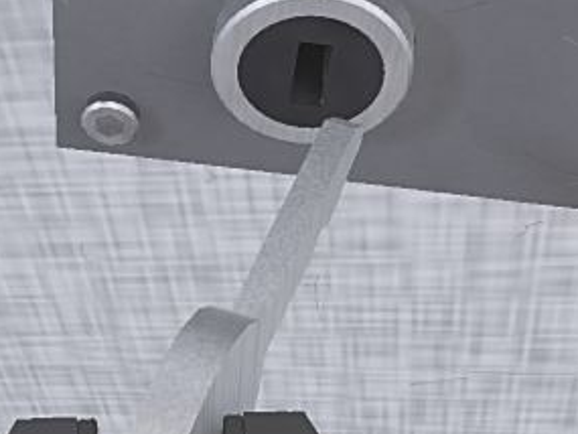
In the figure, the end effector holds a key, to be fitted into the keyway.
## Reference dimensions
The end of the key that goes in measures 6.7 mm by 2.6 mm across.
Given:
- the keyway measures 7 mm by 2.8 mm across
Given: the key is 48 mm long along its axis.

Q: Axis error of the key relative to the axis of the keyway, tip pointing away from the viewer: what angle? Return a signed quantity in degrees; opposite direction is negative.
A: 2
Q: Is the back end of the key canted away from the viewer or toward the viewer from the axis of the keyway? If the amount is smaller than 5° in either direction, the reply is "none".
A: none
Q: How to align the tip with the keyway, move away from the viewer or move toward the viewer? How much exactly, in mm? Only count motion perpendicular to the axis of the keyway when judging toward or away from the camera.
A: away, 0.2 mm
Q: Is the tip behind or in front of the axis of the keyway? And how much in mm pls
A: in front, 0.2 mm
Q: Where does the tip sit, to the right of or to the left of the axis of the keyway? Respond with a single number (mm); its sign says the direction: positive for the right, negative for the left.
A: 3.5
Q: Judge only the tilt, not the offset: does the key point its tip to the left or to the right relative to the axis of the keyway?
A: right
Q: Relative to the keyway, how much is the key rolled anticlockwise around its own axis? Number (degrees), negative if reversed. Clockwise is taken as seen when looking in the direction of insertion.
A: 4
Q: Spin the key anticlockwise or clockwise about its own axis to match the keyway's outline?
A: clockwise
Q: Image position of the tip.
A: (347, 130)
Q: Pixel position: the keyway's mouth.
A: (310, 74)
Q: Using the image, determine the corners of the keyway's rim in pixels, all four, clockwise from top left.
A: (299, 41), (333, 45), (320, 105), (288, 102)
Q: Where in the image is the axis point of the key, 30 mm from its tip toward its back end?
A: (215, 403)
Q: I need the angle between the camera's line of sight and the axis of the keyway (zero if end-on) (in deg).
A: 43°
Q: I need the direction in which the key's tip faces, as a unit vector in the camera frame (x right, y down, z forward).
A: [0.40, -0.79, 0.47]
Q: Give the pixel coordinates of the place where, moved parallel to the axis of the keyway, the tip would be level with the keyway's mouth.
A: (351, 74)
